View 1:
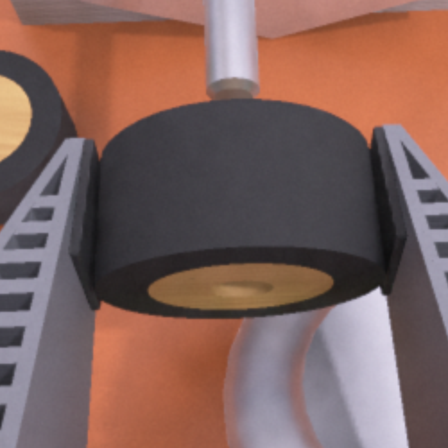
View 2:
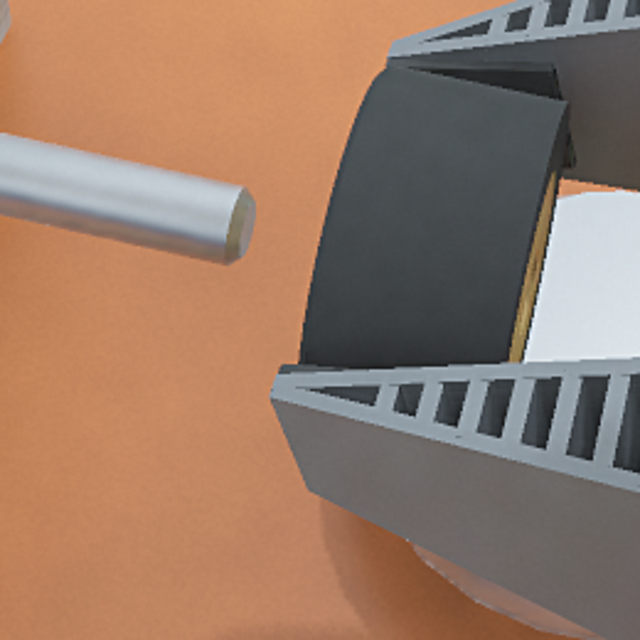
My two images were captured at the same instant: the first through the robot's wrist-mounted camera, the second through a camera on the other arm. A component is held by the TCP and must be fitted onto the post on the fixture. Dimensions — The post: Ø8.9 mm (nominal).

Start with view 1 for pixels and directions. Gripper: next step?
It's lined up and straight, so slide it straight on.
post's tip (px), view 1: (233, 97)
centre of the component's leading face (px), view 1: (235, 160)
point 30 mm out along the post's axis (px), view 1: (240, 279)
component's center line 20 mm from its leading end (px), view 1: (241, 286)
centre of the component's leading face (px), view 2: (346, 250)
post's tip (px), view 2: (248, 228)
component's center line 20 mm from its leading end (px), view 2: (526, 290)
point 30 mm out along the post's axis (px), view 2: (516, 288)
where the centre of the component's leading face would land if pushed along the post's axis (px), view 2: (248, 228)
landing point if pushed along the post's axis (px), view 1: (233, 97)
